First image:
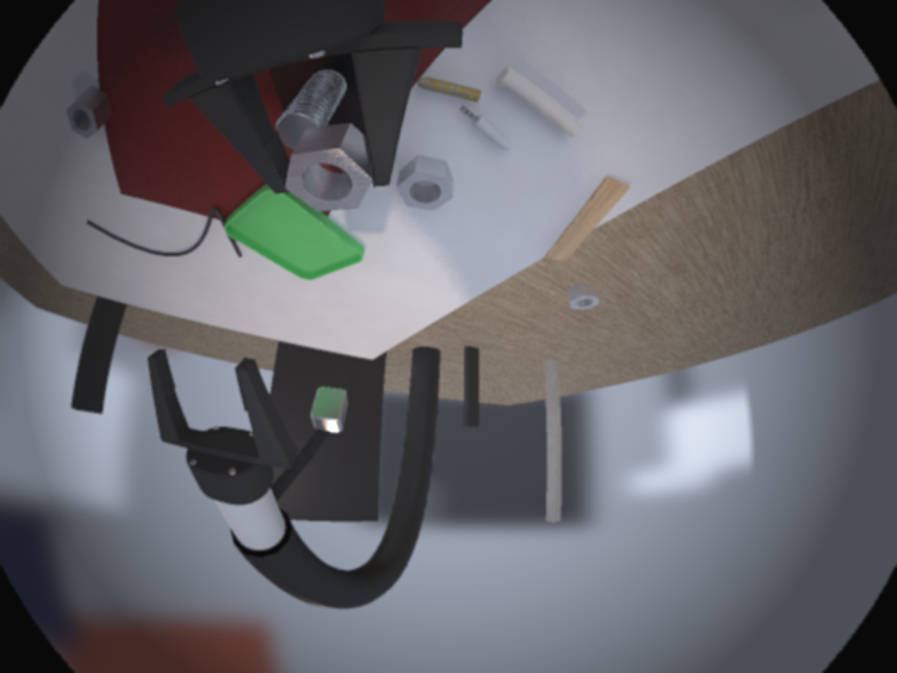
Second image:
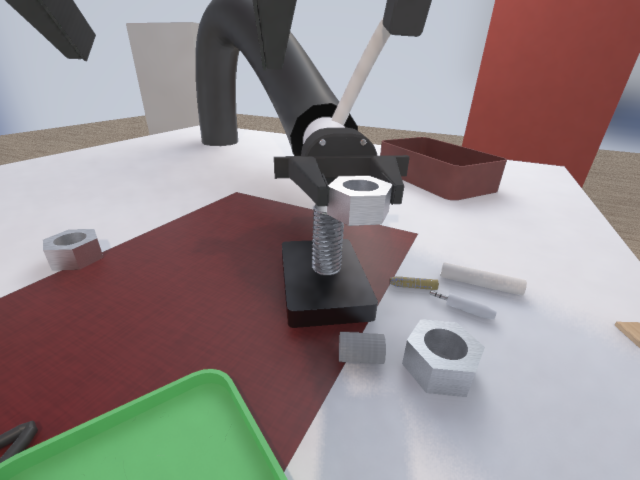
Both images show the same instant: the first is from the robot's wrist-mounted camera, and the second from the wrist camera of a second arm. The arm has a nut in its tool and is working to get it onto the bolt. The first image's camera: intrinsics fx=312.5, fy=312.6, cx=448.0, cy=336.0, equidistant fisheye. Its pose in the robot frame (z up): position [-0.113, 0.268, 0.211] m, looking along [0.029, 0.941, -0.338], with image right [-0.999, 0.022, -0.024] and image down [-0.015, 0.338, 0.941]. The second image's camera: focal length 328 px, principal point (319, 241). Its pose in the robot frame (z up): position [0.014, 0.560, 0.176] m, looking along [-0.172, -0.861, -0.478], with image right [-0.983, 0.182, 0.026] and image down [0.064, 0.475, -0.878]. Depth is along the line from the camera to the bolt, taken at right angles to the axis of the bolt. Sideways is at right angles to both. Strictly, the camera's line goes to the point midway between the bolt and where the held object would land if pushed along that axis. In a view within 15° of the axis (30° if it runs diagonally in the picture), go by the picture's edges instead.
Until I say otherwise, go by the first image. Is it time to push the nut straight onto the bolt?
Not yet. Move the nut 2.42 cm left and 0.29 cm closer to the camera. Then push it straight on.
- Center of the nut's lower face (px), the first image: (337, 156)
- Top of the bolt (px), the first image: (296, 132)
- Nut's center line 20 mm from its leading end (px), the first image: (326, 182)
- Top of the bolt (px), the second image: (329, 206)
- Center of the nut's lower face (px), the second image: (358, 213)
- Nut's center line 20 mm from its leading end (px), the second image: (360, 185)
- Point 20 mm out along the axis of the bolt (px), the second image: (330, 180)
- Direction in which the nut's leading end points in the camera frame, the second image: [-0.02, 0.87, 0.48]
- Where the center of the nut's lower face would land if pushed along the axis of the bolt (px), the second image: (358, 215)
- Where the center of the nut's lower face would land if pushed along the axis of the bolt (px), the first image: (338, 154)

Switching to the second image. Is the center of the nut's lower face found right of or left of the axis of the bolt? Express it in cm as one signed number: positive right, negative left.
+2.09
